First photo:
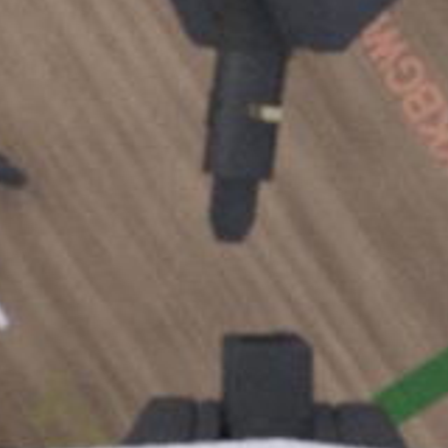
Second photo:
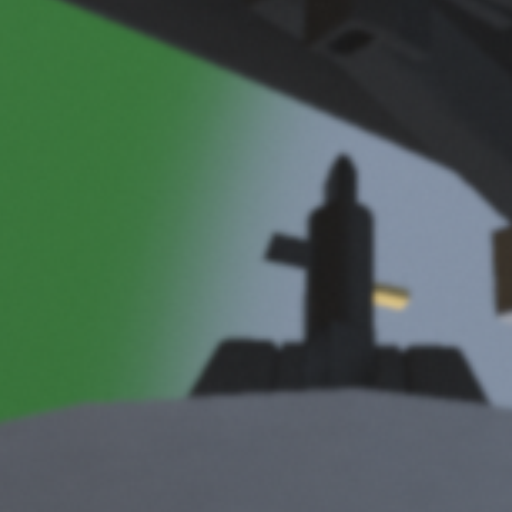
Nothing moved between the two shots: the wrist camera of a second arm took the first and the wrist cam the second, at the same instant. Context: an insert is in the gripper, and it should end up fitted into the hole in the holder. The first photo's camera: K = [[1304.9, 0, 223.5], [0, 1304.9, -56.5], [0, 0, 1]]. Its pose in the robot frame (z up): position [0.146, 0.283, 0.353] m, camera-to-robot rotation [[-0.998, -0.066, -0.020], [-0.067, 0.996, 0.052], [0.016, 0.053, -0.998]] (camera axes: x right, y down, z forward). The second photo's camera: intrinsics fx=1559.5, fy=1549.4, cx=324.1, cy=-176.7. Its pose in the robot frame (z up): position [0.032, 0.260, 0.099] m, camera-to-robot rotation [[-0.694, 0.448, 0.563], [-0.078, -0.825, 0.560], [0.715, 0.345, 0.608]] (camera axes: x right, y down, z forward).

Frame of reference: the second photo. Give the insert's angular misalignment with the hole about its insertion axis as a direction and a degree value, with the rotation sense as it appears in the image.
anticlockwise 12 deg
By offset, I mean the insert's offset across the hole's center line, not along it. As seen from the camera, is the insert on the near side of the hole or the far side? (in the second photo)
far
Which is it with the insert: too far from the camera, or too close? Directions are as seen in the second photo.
Too far from the camera, 5.7 mm.
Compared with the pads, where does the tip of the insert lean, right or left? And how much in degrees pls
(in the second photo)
1 degree left
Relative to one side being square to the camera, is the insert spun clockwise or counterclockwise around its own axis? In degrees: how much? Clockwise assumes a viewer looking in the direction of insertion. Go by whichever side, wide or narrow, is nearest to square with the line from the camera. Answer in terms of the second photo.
Can't tell exactly from this view: probably between 51 degrees clockwise and 19 degrees clockwise. A closer look or another angle would help.
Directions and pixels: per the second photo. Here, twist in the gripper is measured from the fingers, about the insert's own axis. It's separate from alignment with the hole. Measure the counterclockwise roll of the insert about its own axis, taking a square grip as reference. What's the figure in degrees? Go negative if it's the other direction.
-23
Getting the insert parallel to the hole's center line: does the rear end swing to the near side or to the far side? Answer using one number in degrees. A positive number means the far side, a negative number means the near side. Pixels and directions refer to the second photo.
8
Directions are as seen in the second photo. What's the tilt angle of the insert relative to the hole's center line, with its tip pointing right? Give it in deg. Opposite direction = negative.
-1
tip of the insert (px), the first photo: (228,242)
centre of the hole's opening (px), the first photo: (267,338)
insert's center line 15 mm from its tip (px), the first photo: (245,105)
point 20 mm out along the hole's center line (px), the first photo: (269,157)
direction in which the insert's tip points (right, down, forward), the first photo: [-0.13, 0.98, -0.15]
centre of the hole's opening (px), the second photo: (350,42)
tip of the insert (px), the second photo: (340,160)
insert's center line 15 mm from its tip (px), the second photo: (339,290)
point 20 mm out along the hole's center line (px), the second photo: (344,219)
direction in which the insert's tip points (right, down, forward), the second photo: [0.02, -0.71, 0.70]
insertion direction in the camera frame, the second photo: [0.04, -0.80, 0.60]
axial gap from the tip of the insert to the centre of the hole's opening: 11.1 mm
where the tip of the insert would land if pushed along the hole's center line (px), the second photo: (343,67)
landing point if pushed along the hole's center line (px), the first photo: (227,346)
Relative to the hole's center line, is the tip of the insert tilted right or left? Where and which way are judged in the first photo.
left
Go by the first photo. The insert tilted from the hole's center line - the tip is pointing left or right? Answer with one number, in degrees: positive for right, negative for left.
-7
